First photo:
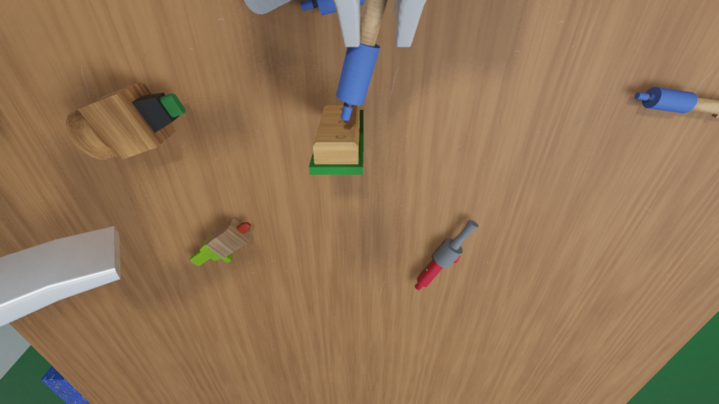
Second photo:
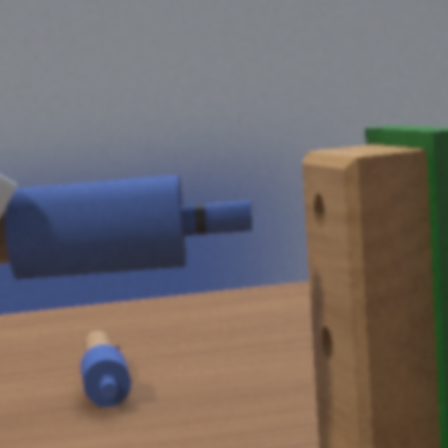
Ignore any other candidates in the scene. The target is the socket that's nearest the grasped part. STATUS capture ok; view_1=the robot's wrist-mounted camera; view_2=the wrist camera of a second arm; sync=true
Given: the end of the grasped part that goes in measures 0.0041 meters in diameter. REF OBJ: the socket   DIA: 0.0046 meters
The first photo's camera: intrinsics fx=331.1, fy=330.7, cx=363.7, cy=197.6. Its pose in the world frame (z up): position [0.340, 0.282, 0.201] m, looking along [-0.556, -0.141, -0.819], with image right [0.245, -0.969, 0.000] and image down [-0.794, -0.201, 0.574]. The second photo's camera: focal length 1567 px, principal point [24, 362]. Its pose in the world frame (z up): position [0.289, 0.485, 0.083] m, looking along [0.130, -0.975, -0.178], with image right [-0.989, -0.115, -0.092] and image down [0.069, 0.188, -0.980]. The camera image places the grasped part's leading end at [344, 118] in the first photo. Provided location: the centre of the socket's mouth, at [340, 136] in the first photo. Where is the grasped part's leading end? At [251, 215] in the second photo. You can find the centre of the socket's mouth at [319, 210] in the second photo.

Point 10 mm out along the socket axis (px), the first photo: [340, 115]
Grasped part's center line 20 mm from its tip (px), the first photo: [356, 73]
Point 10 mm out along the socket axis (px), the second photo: [245, 218]
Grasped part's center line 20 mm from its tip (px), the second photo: [100, 227]
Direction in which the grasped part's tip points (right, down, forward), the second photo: [0.99, -0.06, -0.16]
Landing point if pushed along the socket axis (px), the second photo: [314, 209]
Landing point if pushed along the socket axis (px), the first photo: [345, 136]

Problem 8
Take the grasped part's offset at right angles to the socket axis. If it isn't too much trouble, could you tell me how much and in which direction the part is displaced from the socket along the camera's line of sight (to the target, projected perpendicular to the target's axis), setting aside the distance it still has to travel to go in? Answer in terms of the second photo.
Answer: 2 mm away from the camera

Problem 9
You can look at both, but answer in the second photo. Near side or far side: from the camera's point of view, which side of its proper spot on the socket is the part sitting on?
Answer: Far side

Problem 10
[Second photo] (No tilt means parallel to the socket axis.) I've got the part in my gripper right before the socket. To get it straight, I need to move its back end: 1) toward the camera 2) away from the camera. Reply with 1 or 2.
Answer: 1

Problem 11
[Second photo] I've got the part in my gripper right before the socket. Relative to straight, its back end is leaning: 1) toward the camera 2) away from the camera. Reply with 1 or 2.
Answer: 2

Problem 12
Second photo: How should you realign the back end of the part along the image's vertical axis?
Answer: Tilt it down

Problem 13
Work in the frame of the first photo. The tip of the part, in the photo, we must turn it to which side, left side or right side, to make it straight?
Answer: right

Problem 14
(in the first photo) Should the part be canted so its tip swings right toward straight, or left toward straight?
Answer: Right
